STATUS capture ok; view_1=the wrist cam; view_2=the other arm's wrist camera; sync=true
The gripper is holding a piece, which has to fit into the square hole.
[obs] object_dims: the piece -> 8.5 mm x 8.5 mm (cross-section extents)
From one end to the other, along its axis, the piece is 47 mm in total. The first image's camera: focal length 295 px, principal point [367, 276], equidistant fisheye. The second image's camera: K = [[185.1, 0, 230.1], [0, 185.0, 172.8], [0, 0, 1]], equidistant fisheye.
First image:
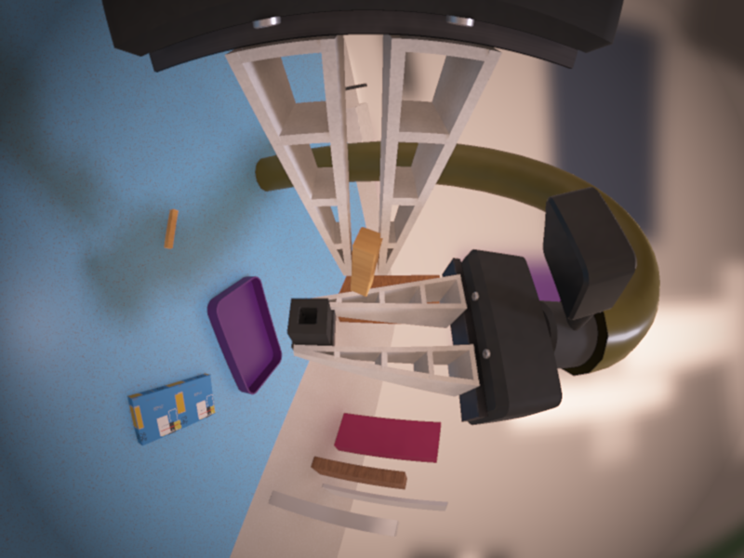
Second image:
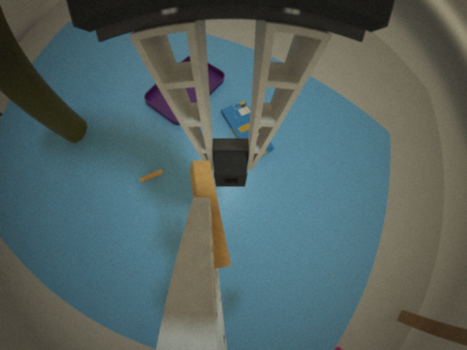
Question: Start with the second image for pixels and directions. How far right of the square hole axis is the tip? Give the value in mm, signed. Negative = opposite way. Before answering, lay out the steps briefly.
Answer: Tip at [199, 165], square hole at [230, 181]
Gap along the axis ≈ 2.2 mm
Pushed straight in, it lands at [199, 161]
Its miss has a component of 31.0 px left
Scale that way ≈ 1.87 px/mm
Offset = 31.0 / 1.87 = 16.6 mm
So: -16.6
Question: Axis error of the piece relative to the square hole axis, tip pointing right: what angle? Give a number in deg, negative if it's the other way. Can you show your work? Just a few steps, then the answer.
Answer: Tip at [199, 165]
30 mm back along its center line: [210, 228]
If it were straight, that would be at [195, 230]
The difference has a component of 14.8 px right
At about 2.42 px/mm, that's 14.8 / 2.42 = 6.1 mm
Its back end leans asin(6.1 / 30) = 12° that way, so its tip points left
So: -12
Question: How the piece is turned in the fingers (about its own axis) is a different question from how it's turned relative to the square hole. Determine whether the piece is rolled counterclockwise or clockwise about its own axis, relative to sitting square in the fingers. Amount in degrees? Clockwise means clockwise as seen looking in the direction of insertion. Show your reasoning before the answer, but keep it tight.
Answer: Across its tip, its midline runs from [190, 165] to [208, 165]
Square in the fingers, that would run from [190, 167] to [208, 163]
So it's rolled about 22° clockwise
So: 22° clockwise
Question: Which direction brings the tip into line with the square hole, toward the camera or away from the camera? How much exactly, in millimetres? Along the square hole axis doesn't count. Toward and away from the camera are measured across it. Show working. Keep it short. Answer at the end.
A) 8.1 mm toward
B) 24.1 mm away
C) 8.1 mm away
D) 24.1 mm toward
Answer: The second image: tip at [199, 165], square hole at [230, 181]
The first image: tip at [361, 285], square hole at [307, 315]
Let g be the gap along the axis, d the offset away from the second image's camera, and s the offset to the right in the second image
s ≈ -16.6 mm
In the second image it looks -7.4 mm out along the axis: 0.93 g + 0.37 d + 0.03 s = -7.4
In the first image it looks 29.1 mm across the axis (right is positive): -0.87 d - 0.49 s = 29.1
Solving: g = 2.2 mm, d = -24.1 mm
So: B
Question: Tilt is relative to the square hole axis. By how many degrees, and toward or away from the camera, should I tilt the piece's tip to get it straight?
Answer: 5 degrees, toward the camera.
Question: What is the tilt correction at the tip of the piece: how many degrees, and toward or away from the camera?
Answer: 5° toward the camera
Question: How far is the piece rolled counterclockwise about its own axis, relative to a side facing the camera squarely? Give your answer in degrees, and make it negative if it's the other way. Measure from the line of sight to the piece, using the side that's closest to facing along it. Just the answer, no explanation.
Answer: -17
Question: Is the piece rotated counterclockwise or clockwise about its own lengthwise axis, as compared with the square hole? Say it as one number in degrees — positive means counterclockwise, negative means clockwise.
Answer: -22
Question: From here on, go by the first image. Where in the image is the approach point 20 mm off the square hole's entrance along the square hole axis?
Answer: [299, 294]
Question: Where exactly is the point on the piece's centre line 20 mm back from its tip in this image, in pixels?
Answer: [363, 270]
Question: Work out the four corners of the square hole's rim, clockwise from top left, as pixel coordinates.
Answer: [299, 307], [317, 307], [316, 323], [298, 323]
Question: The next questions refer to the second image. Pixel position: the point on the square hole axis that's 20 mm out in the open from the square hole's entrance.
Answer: [230, 214]
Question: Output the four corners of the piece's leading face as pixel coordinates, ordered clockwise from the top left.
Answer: [192, 160], [210, 160], [205, 170], [189, 170]
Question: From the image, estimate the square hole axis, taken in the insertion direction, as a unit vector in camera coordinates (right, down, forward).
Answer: [0.00, -0.91, 0.41]
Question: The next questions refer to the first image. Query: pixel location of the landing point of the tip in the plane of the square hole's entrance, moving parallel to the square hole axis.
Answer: [361, 288]
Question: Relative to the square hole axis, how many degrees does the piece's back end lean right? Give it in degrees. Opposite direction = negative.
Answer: 1
